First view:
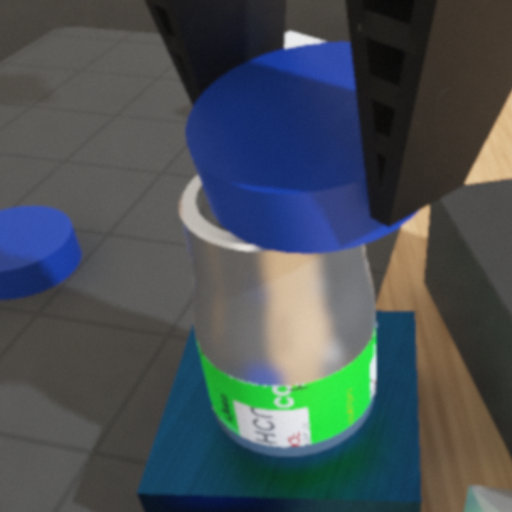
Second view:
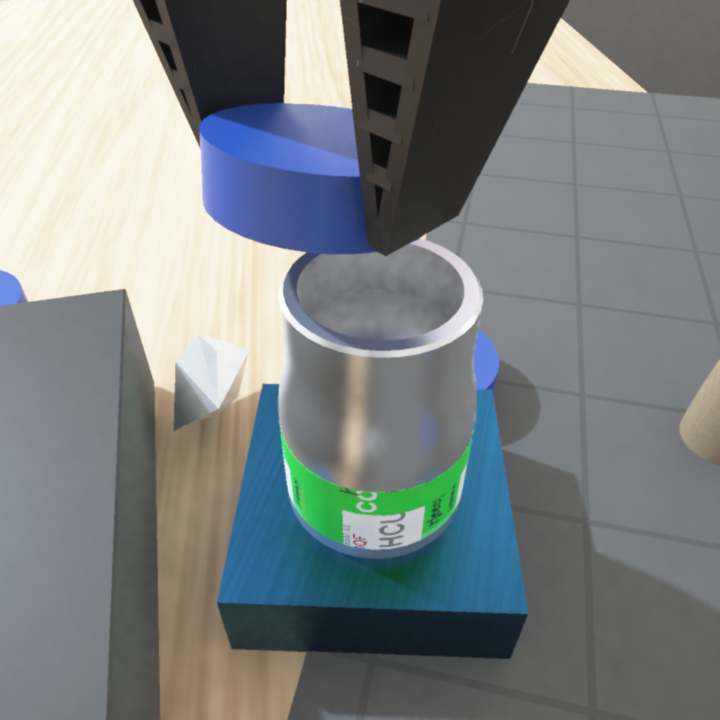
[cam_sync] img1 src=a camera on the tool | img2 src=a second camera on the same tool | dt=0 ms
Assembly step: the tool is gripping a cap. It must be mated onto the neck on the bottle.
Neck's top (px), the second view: (380, 285)
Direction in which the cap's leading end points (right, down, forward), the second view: [-0.10, 0.82, 0.56]
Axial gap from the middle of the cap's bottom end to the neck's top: 10.7 mm
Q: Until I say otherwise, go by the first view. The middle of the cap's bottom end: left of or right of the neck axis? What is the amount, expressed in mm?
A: Right, 9.9 mm
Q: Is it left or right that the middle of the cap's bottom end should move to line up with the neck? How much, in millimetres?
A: Left, 9.9 mm
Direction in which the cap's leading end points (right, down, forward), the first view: [0.10, 0.61, 0.78]
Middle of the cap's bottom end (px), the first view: (323, 171)
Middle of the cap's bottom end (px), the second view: (320, 204)
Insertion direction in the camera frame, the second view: [0.00, 0.73, 0.68]
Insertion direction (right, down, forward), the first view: [0.00, 0.73, 0.69]
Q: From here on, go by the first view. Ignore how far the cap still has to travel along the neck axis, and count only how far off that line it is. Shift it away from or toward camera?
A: Away
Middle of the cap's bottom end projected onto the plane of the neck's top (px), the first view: (325, 221)
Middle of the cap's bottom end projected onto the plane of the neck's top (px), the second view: (322, 254)
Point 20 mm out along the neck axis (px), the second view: (383, 185)
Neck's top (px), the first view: (272, 193)
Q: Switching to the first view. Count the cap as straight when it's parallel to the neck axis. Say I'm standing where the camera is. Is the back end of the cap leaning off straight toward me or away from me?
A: Toward
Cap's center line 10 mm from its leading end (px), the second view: (324, 150)
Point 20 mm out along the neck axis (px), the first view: (261, 96)
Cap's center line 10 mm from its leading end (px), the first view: (314, 122)
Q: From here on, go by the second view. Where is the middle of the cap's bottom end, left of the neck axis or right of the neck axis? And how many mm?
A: Left, 11.0 mm
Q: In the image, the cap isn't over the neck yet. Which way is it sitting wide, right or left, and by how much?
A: Left, 11.0 mm
